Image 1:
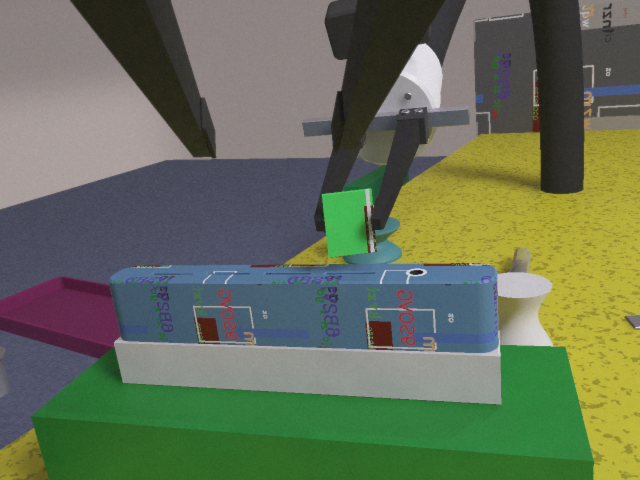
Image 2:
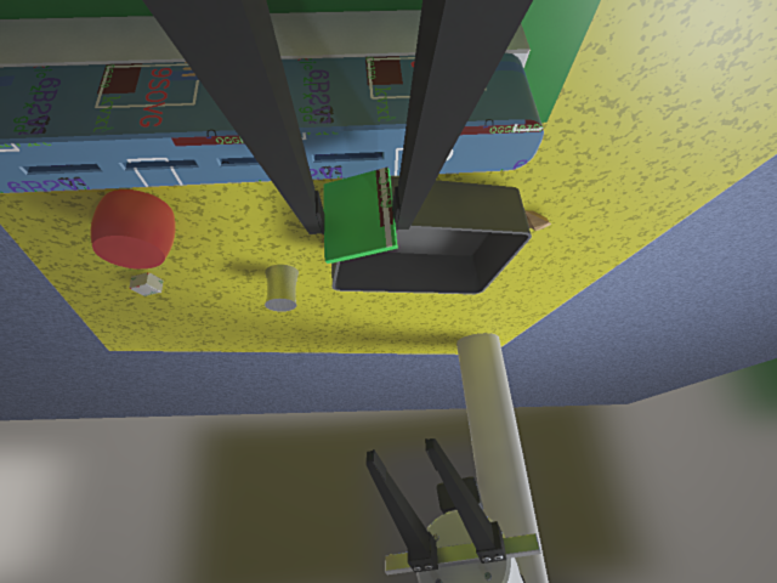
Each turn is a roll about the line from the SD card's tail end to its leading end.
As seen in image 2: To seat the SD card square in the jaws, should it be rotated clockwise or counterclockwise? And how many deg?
Clockwise, 18 degrees
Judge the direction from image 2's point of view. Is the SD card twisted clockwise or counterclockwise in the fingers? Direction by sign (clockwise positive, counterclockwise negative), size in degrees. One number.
-18
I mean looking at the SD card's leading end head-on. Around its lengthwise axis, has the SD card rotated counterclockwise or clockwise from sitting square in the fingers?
Clockwise
